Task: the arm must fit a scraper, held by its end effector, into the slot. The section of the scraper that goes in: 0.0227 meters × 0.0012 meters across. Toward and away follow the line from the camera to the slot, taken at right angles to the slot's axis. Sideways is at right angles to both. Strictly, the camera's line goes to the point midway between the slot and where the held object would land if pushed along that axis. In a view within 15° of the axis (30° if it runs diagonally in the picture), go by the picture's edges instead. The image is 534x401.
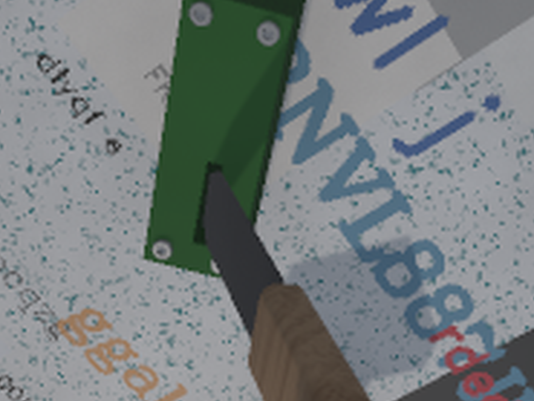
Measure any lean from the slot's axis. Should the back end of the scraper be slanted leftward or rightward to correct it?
It should be slanted leftward.

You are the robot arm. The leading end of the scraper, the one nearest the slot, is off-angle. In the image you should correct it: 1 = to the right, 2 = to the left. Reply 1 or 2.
1

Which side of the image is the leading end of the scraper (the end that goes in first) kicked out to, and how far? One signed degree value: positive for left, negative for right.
22.0°

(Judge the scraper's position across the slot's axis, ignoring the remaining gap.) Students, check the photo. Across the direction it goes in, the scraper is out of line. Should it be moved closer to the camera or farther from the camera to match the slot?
Farther

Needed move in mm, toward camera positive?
-3.2 mm
